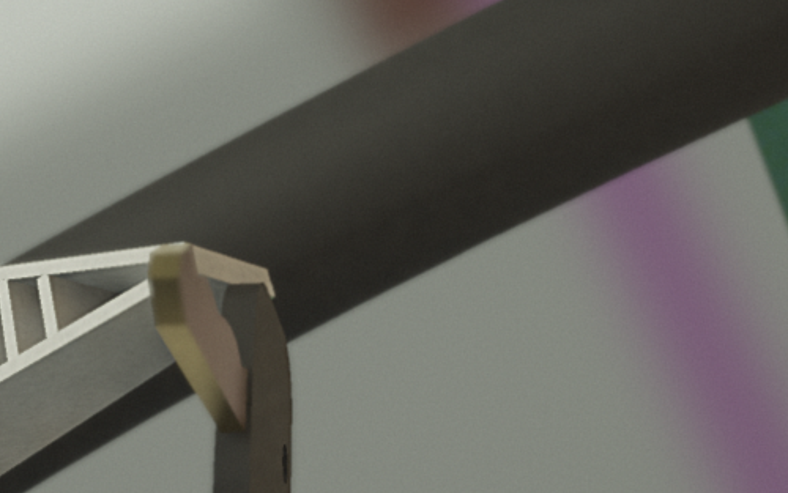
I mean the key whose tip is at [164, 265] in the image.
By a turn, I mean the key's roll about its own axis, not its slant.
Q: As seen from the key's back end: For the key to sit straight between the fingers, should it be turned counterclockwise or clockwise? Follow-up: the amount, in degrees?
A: clockwise, 16°
